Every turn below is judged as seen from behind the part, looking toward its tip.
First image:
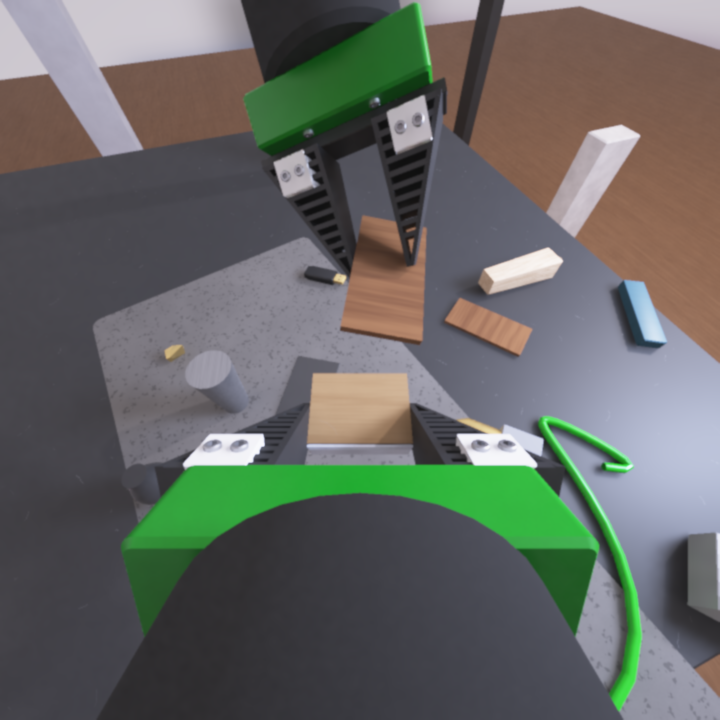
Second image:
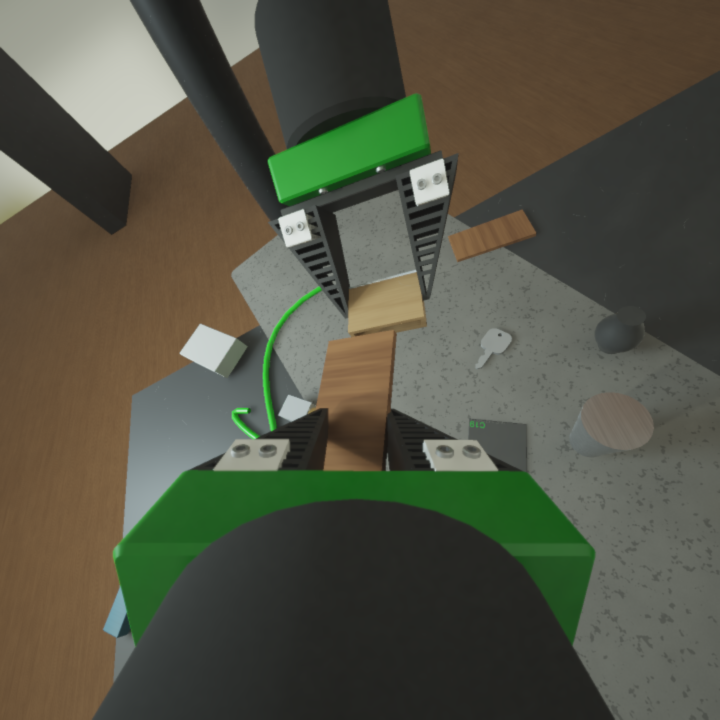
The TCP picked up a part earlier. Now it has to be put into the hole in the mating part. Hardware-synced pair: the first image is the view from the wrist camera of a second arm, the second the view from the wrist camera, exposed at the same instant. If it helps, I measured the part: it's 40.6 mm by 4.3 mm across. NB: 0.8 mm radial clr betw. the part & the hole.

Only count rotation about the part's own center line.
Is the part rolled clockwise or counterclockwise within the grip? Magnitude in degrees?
counterclockwise, 28.6°
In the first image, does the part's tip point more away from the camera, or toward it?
toward
